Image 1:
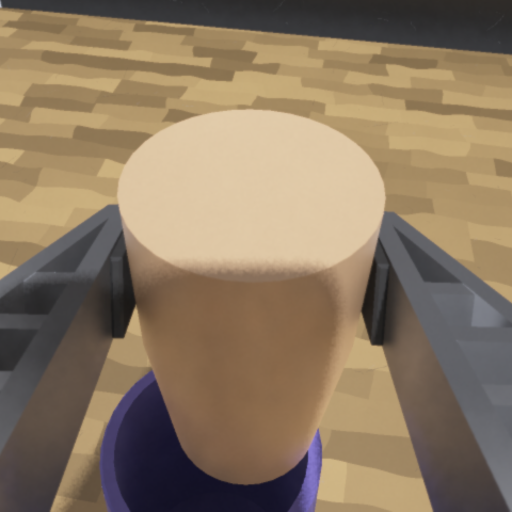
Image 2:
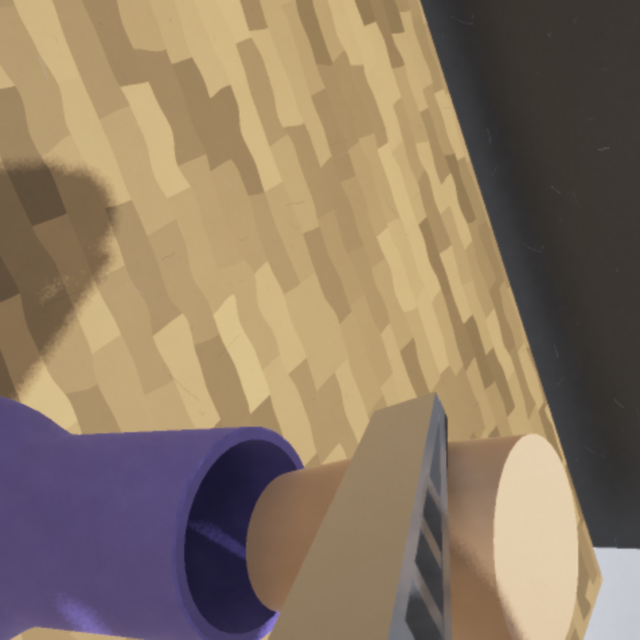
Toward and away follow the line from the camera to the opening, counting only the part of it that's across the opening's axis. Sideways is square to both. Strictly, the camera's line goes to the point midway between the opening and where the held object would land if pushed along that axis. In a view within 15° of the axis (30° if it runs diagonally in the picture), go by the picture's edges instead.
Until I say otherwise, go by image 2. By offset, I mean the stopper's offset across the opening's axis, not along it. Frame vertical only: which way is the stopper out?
Toward the bottom
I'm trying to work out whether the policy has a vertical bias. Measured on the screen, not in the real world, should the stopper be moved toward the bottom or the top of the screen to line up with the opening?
Top
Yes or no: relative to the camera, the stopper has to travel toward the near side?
Yes
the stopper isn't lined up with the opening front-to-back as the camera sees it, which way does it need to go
forward, toward the camera
